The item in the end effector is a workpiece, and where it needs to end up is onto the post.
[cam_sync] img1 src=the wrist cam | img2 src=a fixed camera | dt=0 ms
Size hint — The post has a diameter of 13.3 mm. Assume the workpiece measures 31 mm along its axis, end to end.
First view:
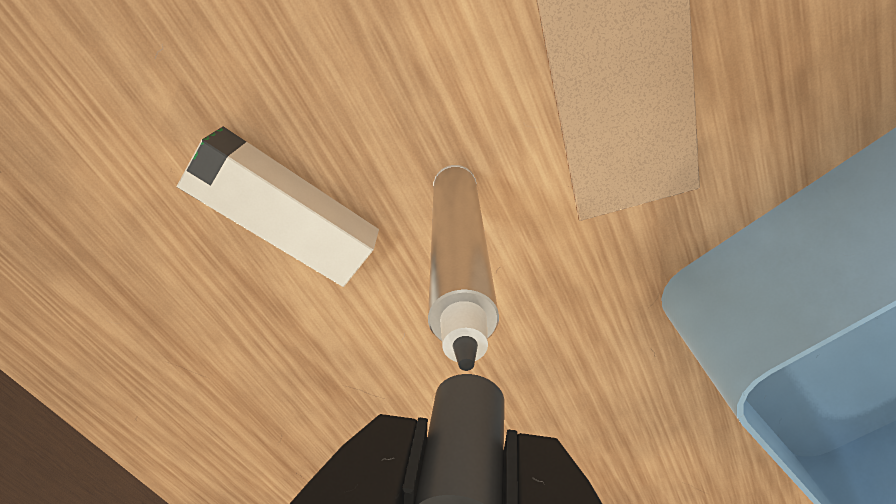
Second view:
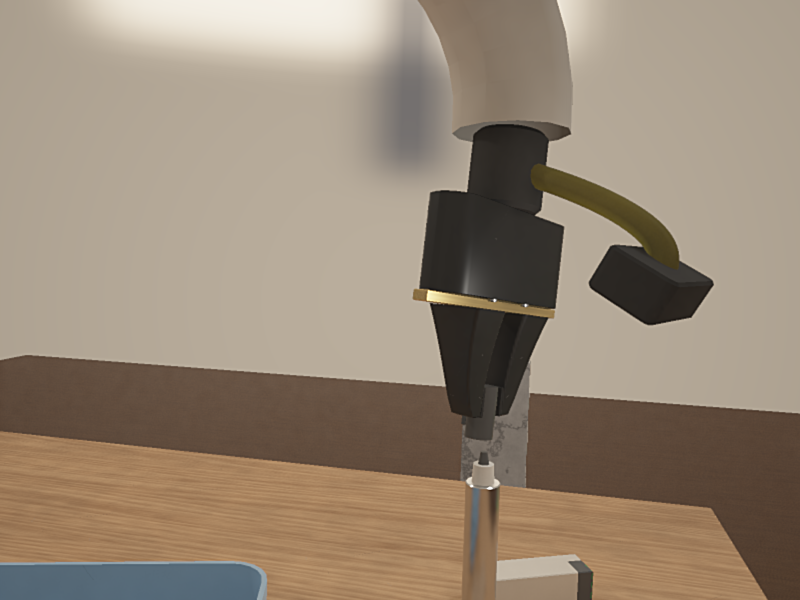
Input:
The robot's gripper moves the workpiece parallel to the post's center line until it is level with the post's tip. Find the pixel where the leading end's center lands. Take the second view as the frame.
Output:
[477, 450]
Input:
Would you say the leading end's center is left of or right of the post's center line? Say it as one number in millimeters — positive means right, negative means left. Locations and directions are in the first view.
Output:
0
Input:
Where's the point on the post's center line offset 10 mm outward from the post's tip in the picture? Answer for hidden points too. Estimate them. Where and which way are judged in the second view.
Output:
[484, 434]
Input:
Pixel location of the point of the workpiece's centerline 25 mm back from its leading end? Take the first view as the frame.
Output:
[459, 495]
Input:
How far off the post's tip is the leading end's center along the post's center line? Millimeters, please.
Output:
8 mm
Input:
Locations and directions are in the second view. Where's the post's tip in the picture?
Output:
[484, 451]
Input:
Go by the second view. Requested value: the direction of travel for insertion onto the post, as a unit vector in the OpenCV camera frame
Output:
[-0.03, 1.00, 0.08]
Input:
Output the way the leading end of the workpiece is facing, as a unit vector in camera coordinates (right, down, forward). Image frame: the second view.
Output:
[-0.11, 0.99, -0.02]
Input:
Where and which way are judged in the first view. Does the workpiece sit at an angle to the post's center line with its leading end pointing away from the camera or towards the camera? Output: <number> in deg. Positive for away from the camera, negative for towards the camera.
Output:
+1
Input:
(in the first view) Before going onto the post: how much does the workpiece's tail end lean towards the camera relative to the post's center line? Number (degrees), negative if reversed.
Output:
+1
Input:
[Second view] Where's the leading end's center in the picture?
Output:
[478, 437]
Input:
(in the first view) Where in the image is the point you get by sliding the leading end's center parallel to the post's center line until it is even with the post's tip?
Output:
[468, 376]
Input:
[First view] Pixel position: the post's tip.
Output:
[466, 364]
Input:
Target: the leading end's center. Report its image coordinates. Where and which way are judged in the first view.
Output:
[469, 399]
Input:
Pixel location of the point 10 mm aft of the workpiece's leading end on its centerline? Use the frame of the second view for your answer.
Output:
[480, 420]
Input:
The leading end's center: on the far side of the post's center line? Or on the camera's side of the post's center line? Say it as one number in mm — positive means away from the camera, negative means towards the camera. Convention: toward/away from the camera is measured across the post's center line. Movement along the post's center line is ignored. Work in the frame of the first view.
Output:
+4
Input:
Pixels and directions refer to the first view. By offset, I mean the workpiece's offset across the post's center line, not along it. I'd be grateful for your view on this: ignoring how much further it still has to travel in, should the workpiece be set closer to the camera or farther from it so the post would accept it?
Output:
closer
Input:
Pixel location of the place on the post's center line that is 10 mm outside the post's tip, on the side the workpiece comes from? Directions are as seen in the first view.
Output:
[468, 394]
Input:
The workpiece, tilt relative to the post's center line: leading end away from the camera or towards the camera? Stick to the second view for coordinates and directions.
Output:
towards
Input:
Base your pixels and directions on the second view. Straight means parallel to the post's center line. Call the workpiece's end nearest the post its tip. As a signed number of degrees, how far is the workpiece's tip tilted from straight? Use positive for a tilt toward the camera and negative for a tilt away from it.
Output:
+6°
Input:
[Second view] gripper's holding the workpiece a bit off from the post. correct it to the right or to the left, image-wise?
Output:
to the right
